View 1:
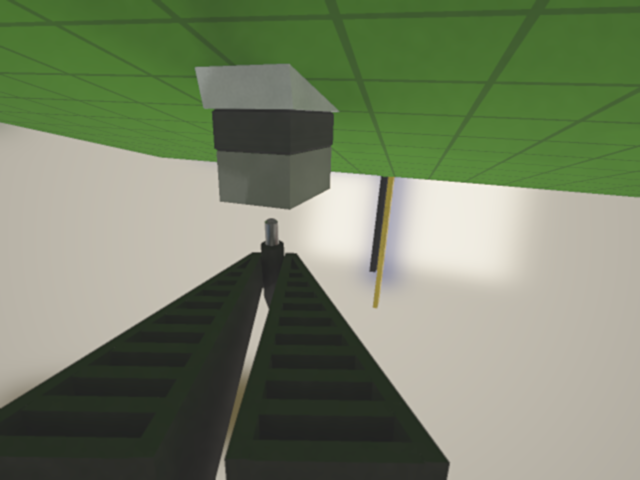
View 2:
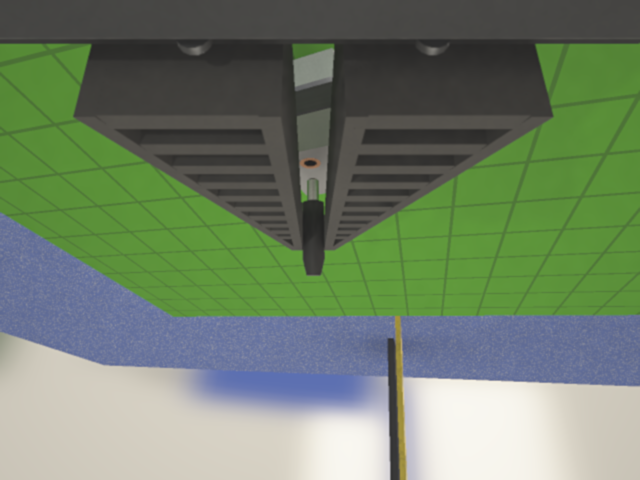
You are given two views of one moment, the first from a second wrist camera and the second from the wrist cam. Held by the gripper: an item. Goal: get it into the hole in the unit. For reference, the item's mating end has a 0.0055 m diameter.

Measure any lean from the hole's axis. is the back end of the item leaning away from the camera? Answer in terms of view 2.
yes

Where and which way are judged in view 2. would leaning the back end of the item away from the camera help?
no

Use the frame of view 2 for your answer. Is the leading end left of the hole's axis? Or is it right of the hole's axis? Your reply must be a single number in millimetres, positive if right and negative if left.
1.1

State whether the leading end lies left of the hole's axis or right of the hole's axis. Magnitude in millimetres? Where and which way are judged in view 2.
right, 1.1 mm
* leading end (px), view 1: (271, 219)
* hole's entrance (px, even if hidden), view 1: (267, 199)
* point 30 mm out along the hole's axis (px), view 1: (269, 270)
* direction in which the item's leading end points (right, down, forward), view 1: [0.01, -0.90, -0.44]
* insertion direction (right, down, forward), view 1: [0.02, -0.95, -0.31]
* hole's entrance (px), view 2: (310, 163)
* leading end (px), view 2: (312, 179)
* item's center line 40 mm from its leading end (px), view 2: (313, 267)
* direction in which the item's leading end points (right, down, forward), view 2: [-0.01, -0.98, 0.19]
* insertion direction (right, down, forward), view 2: [0.00, -0.95, 0.32]
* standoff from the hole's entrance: 8.2 mm
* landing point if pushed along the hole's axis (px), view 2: (312, 163)
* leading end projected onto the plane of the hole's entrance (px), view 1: (270, 199)
